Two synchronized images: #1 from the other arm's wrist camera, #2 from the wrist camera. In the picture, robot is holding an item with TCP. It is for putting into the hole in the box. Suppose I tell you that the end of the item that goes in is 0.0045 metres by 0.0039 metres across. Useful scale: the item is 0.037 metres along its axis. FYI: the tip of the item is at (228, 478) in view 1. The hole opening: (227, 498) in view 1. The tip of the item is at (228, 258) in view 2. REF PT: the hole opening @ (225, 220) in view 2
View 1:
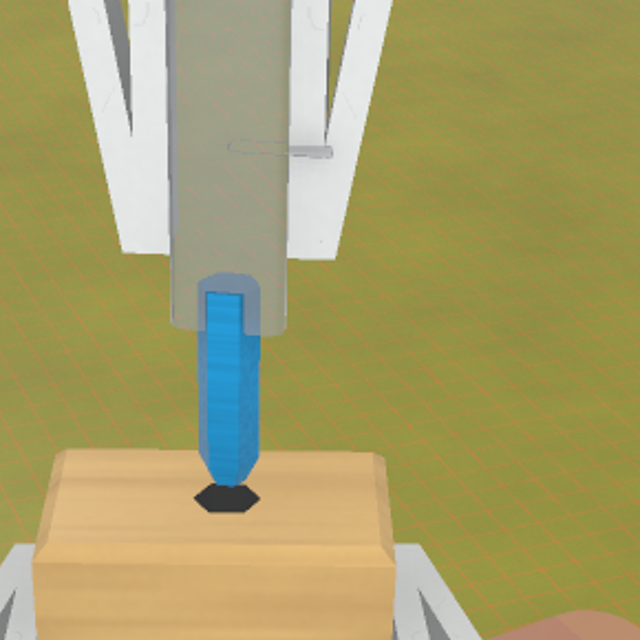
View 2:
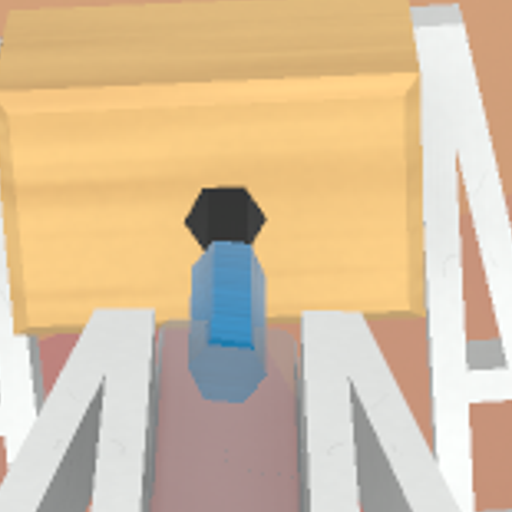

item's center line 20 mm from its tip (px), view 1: (228, 219)
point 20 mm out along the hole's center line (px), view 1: (227, 245)
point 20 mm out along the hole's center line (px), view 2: (222, 366)
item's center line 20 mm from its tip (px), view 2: (226, 410)
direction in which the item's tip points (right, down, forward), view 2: [0.00, -0.46, 0.89]
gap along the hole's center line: 2.5 mm
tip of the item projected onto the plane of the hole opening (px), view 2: (228, 241)
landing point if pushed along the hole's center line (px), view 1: (228, 507)

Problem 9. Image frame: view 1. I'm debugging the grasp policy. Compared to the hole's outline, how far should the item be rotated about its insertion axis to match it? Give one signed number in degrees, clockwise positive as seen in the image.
-10°

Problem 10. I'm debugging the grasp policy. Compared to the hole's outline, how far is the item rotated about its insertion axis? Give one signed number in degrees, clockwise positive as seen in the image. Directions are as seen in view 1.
10°

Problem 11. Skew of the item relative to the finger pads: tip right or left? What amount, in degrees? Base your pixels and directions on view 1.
0°

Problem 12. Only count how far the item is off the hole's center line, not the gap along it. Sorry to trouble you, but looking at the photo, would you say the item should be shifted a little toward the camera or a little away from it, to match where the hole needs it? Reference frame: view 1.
away

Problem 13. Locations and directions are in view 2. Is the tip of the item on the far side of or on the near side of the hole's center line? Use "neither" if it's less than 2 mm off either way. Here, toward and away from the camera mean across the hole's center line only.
neither

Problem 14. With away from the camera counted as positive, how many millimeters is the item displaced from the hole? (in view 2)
1.4 mm
